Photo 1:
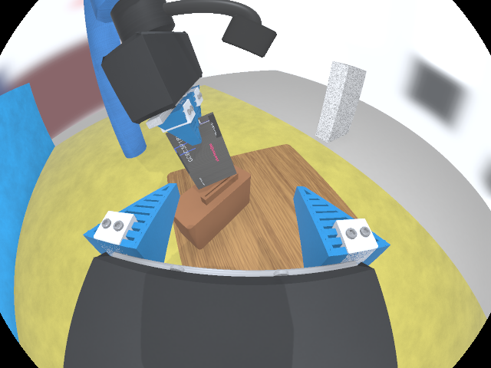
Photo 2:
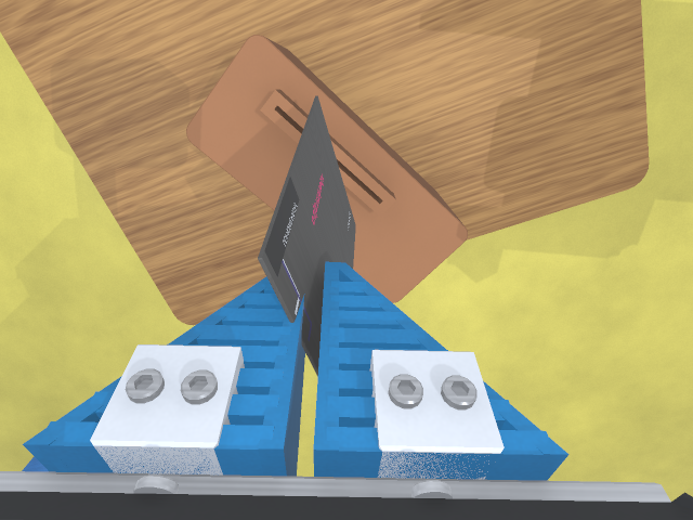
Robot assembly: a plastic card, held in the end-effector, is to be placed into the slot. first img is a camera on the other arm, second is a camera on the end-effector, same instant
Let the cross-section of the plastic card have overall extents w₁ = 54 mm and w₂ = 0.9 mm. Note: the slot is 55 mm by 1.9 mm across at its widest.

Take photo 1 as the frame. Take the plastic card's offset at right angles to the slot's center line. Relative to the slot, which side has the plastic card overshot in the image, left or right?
Left
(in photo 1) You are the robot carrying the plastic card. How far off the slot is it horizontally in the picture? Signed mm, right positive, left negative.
-3 mm
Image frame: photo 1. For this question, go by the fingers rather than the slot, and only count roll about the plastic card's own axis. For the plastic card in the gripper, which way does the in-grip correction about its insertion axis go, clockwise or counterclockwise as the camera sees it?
clockwise
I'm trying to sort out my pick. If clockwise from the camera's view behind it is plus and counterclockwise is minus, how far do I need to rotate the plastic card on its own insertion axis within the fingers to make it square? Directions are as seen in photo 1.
17°
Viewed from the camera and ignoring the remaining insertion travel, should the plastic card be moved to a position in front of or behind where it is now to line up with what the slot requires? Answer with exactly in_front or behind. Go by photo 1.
behind
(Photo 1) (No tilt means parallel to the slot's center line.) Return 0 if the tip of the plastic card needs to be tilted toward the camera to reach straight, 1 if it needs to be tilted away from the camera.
1
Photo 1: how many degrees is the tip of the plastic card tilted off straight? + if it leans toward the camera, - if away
+5°
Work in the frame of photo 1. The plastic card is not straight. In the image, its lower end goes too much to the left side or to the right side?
right
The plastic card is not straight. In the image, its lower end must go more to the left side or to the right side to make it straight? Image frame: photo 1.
left
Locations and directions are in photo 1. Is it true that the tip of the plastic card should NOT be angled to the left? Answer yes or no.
no
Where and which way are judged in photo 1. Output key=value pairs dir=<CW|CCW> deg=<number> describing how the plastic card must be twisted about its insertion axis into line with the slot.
dir=CCW deg=34
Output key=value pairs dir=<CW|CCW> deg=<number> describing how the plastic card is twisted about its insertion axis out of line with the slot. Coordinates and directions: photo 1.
dir=CW deg=34
